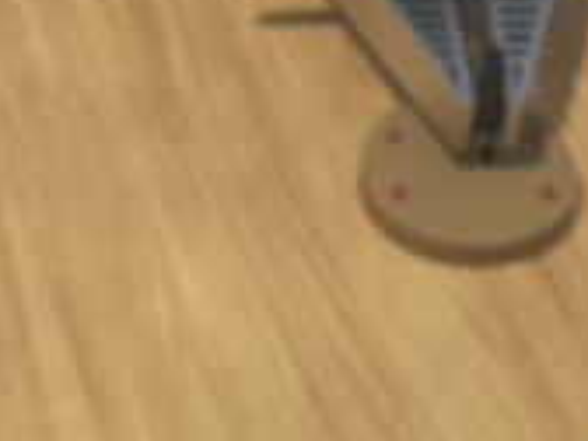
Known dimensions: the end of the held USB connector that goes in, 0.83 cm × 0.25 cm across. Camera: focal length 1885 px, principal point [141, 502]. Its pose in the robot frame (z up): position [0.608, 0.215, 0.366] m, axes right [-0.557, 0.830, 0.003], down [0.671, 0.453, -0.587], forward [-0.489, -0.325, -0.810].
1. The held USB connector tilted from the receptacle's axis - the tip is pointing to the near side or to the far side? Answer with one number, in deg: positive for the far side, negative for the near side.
0.0
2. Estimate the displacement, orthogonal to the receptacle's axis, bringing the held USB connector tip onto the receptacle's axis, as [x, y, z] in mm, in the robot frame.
[-4.3, 1.5, 0.0]
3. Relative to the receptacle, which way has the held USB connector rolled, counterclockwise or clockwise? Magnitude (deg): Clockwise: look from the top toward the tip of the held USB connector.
Can't tell exactly from this view: probably between 12.0° clockwise and 32.0° counterclockwise. I'd look again from closer, or from another side.
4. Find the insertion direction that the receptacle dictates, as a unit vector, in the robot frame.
[0.00, 0.00, -1.00]
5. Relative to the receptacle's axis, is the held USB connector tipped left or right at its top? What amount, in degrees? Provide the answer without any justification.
0.0°
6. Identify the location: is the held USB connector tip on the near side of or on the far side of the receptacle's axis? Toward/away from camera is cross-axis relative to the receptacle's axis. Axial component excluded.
near side
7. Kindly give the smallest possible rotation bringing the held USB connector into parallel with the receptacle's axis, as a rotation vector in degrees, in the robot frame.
[0, 0, 0]
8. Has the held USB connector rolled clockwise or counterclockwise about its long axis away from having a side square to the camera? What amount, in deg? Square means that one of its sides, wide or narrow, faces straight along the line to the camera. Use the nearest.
Hard to tell from this view: somewhere between 11.0° counterclockwise and 55.0° counterclockwise. A closer look or another angle would help.
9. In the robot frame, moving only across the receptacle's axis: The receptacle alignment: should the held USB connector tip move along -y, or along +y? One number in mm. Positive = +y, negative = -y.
+1.5
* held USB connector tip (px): [479, 137]
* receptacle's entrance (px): [486, 152]
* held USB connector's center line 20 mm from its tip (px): [489, 87]
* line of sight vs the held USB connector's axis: 47.8°
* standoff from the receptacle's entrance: 8.7 mm
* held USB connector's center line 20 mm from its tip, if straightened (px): [489, 87]
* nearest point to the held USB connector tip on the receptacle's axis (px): [490, 131]
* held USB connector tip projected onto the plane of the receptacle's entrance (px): [475, 158]
